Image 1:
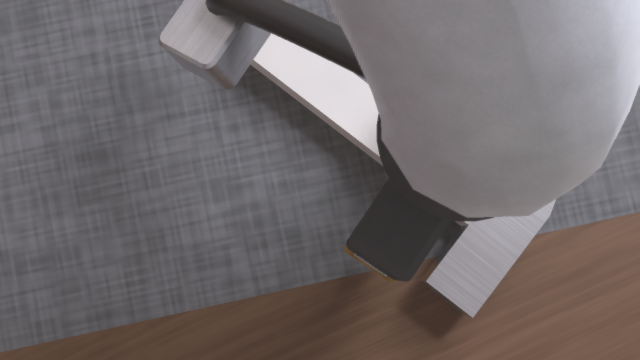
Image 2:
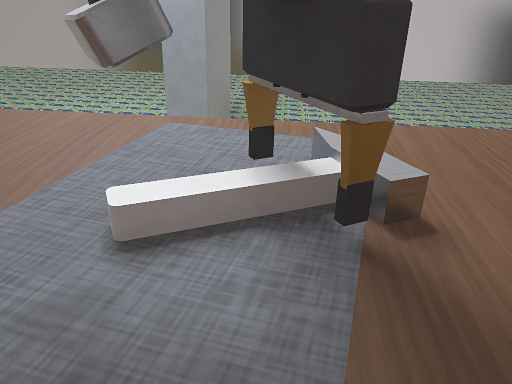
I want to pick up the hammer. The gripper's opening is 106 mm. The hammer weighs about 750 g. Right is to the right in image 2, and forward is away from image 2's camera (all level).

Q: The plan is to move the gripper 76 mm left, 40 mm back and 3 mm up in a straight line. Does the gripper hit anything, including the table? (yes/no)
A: no
